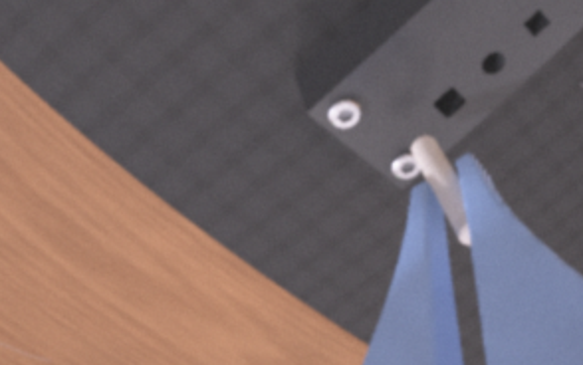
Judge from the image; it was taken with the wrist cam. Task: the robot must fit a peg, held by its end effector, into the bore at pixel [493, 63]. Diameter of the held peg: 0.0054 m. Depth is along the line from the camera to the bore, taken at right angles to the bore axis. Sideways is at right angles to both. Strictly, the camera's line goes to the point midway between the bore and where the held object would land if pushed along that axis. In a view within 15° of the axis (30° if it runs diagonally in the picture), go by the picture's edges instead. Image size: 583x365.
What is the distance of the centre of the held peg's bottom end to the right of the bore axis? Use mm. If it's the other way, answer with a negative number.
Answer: -22.5
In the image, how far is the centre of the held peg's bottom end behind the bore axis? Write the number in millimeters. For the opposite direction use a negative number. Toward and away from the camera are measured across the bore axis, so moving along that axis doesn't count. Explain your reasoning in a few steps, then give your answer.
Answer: Tip at (424, 147), bore at (493, 63)
Gap along the axis ≈ 9.0 mm
Pushed straight in, it lands at (411, 124)
Its miss has a component of 2.9 px away from the viewer
Scale that way ≈ 3.63 px/mm
Offset = 2.9 / 3.63 = 0.8 mm
So: 0.8
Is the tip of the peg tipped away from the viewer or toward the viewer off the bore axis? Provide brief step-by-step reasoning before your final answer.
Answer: If it were straight, the peg would be seen about 39° from end-on
It's seen about 36° from end-on
Its tail end leans 39 - 36 = 3° toward the viewer, so its tip points away from the viewer
So: Away
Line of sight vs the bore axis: 37 deg
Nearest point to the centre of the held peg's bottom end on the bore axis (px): (510, 82)
